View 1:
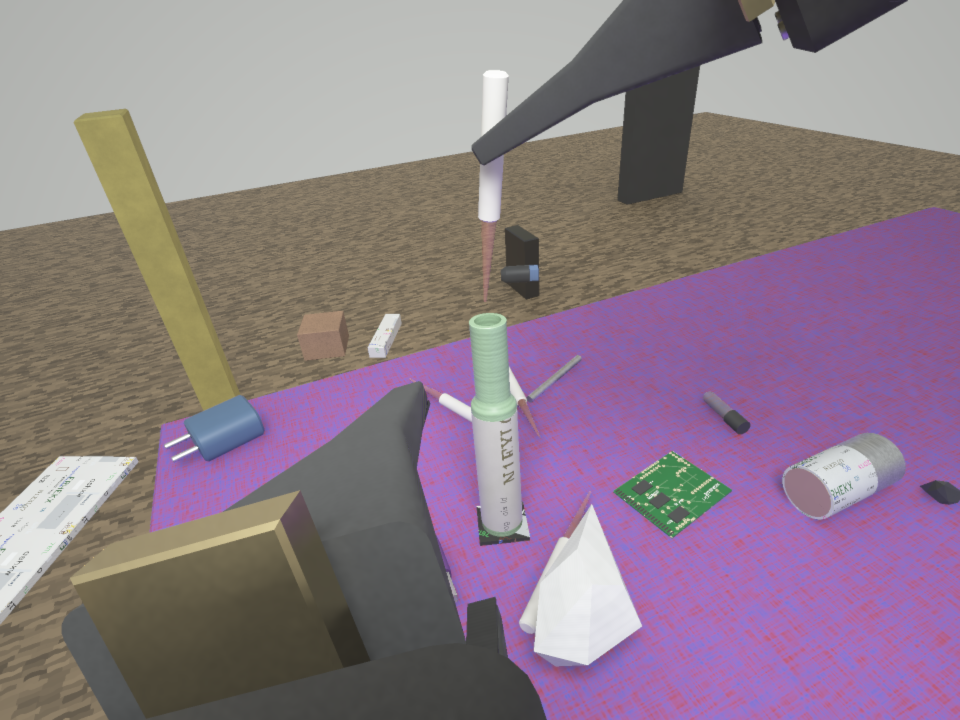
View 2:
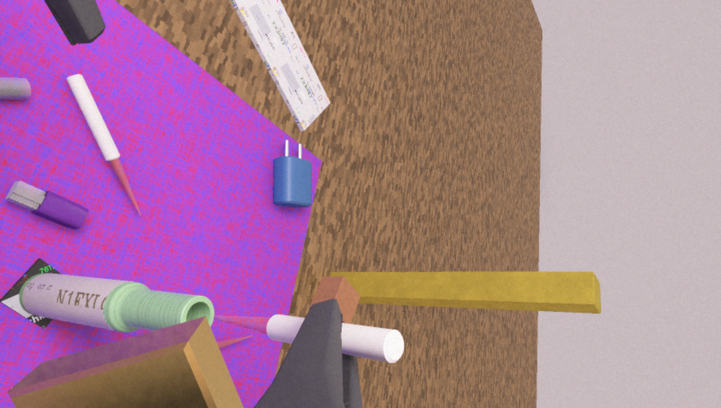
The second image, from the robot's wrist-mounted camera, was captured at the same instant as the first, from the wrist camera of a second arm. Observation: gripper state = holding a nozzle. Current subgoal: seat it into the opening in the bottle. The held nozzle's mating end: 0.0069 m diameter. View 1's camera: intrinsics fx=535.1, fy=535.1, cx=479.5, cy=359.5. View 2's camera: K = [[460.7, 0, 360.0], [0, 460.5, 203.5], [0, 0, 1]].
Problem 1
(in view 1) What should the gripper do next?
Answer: Swing the nozzle's tail end 6° left and 10° to the far side, pivoting on its leading end. Then push it straight in.
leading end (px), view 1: [485, 301]
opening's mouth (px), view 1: [487, 320]
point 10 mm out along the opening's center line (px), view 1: [486, 301]
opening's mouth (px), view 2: [198, 316]
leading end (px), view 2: [214, 317]
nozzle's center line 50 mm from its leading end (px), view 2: [288, 329]
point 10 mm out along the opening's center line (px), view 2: [214, 319]
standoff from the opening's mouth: 10.4 mm
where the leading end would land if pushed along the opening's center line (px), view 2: [198, 314]
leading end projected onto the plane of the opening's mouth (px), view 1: [486, 320]
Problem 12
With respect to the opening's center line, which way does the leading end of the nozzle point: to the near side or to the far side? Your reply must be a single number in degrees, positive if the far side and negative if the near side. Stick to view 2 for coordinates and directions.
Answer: 12
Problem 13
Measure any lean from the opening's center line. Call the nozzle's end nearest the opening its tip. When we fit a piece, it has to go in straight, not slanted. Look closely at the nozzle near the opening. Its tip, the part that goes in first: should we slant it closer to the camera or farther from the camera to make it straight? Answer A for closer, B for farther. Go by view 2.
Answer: A
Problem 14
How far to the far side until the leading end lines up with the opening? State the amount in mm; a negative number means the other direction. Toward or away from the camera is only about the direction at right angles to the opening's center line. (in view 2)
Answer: 0.3
